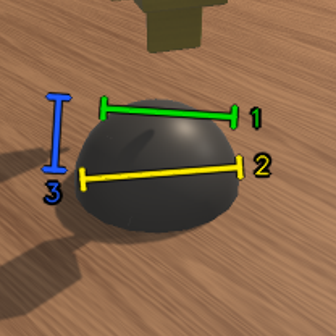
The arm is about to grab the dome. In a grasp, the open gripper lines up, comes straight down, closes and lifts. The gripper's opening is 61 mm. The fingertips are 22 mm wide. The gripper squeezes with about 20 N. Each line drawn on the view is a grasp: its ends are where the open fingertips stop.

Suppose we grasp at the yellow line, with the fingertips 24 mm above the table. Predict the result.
It slips out as the fingers close.
